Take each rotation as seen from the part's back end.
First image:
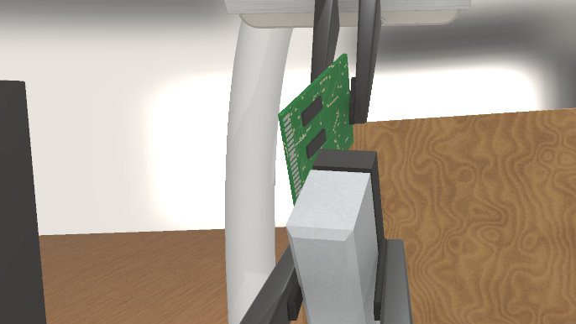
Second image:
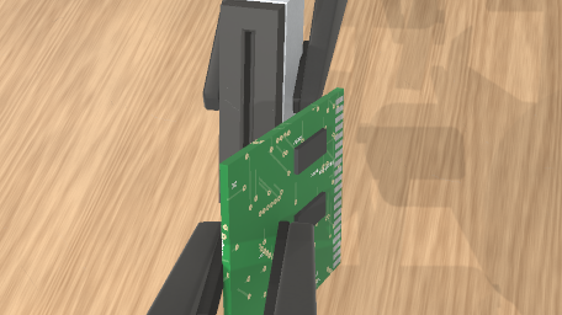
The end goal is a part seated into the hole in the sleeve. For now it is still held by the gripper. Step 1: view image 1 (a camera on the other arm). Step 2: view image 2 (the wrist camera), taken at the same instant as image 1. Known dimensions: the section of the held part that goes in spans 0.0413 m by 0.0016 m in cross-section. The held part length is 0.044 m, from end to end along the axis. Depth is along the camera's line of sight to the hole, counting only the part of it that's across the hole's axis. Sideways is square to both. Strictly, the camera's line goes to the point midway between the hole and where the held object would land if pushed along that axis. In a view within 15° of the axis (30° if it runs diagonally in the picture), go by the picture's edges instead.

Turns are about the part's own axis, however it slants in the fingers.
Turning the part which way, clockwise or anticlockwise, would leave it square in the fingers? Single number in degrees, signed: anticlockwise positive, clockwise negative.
0
